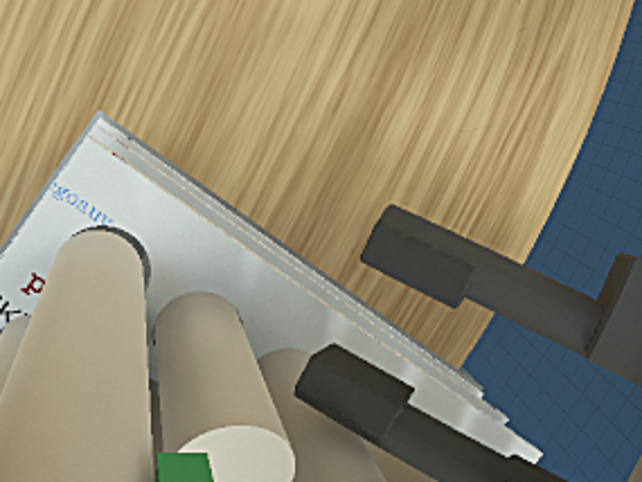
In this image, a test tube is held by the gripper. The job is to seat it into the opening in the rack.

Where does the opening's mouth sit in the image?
(103, 270)
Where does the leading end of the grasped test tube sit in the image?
(97, 272)
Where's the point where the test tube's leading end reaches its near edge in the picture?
(103, 234)
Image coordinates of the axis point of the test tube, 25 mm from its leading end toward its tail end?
(91, 309)
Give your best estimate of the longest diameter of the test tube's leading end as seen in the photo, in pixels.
82
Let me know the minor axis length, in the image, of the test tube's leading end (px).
75
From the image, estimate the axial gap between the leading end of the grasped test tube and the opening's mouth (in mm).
1.3
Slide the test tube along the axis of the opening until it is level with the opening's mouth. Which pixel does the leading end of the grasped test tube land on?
(97, 271)
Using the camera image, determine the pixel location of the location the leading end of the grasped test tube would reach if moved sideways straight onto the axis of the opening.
(103, 272)
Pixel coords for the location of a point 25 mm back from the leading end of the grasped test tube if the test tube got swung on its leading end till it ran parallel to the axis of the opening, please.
(91, 309)
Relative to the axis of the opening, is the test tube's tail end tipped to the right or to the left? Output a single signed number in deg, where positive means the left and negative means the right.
0
